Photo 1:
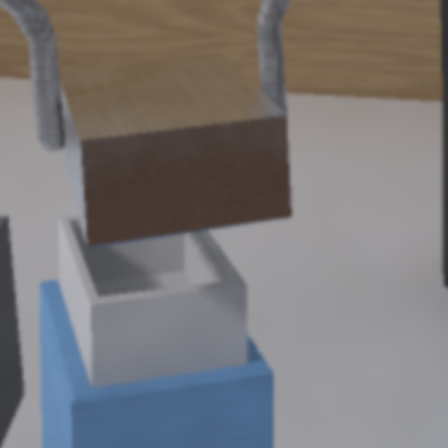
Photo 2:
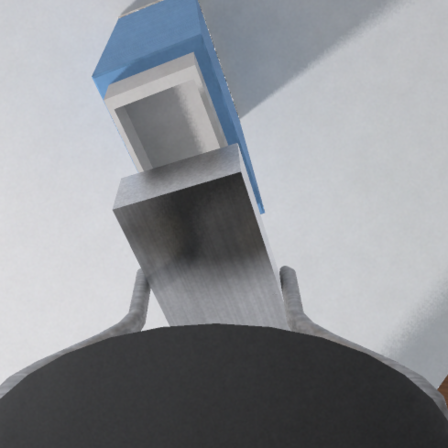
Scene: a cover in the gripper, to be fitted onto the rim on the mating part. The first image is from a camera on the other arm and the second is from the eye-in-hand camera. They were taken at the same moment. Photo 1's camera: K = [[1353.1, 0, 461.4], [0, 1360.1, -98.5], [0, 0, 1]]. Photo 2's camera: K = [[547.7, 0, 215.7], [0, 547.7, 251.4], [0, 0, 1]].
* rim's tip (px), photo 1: (145, 247)
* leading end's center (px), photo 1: (166, 184)
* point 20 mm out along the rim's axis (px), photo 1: (144, 134)
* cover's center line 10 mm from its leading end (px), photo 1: (162, 123)
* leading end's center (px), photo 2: (214, 251)
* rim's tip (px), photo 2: (186, 170)
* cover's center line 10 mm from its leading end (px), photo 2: (214, 274)
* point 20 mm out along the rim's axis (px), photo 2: (187, 205)
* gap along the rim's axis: 16 mm
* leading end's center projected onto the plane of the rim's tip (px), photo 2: (211, 221)
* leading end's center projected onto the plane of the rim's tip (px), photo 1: (167, 279)
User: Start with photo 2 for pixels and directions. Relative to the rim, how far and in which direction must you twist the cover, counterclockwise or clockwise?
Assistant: Twist it 1.9° counterclockwise.
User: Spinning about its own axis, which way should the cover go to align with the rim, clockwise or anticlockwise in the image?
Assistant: It should go anticlockwise.
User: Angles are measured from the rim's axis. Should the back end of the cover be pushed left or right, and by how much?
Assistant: Right, 2.6°
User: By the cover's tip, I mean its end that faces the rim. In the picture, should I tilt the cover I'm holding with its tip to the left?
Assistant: Yes
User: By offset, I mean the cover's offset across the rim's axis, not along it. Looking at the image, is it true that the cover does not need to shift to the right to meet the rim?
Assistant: Yes
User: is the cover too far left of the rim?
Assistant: no
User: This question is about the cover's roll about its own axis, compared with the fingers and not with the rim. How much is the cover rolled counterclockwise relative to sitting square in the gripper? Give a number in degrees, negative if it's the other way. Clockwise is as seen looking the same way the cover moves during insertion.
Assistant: 17.8
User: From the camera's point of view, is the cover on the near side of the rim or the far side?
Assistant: The far side.
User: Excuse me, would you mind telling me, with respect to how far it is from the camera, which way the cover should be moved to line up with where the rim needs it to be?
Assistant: Nearer the camera
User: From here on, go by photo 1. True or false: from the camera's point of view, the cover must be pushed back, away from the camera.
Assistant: True
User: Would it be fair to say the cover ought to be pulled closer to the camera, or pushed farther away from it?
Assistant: pushed
